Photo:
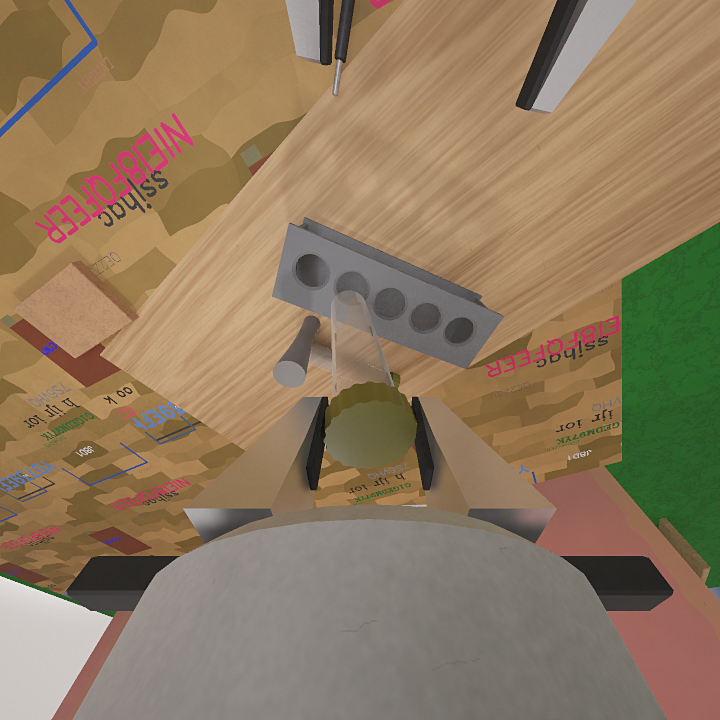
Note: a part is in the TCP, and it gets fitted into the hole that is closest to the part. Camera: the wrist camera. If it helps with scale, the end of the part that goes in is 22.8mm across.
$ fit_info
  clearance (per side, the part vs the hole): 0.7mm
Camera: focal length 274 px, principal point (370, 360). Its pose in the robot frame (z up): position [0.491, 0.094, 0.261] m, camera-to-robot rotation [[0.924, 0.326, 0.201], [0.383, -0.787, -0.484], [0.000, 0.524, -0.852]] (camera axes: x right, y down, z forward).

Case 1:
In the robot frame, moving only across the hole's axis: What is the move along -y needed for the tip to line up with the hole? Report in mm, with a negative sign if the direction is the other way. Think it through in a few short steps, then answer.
Move right ≈ -0.3 mm, along [0.98, 0.18, 0.00]
Move to the far side ≈ -1.3 mm, along [0.18, -0.98, 0.00]
y: -0.3 × 0.18 + -1.3 × -0.98 = 1.2 mm
So: -1.2

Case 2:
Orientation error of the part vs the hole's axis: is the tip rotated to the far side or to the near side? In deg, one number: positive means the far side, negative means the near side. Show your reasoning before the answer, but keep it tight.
Tip at (348, 307)
50 mm back along its center line: (354, 342)
If it were straight, that would be at (341, 343)
The difference has a component of 3.3 px to the near side
At about 1.79 px/mm, that's 3.3 / 1.79 = 1.8 mm
Its tail end leans asin(1.8 / 50) = 2° that way, so its tip points to the far side
So: 2

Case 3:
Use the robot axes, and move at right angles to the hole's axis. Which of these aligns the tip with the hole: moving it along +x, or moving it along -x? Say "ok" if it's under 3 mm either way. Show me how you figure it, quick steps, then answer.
Move right ≈ -0.3 mm, along [0.98, 0.18, 0.00]
Move to the far side ≈ -1.3 mm, along [0.18, -0.98, 0.00]
x: -0.3 × 0.98 + -1.3 × 0.18 = -0.5 mm
So: ok

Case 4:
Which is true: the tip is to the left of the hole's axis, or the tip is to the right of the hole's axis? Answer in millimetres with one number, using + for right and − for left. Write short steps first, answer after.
Tip at (348, 307), hole at (351, 288)
Gap along the axis ≈ 37.2 mm
Pushed straight in, it lands at (351, 289)
Its miss has a component of 0.4 px right
Scale that way ≈ 1.32 px/mm
Offset = 0.4 / 1.32 = 0.3 mm
So: 0.3

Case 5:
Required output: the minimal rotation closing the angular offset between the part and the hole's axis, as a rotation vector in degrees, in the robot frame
[3, -7, 0]

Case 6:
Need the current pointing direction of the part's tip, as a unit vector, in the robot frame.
[-0.11, -0.06, -0.99]

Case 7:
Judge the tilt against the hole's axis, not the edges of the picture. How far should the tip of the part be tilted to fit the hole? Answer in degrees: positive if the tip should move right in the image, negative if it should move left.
+7°

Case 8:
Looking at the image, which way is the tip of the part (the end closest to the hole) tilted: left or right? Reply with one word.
left

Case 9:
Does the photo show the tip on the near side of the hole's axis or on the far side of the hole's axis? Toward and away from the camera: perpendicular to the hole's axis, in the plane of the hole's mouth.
far side
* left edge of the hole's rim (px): (336, 284)
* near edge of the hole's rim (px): (354, 272)
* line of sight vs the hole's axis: 17 degrees
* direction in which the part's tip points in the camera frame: [-0.13, -0.51, 0.85]
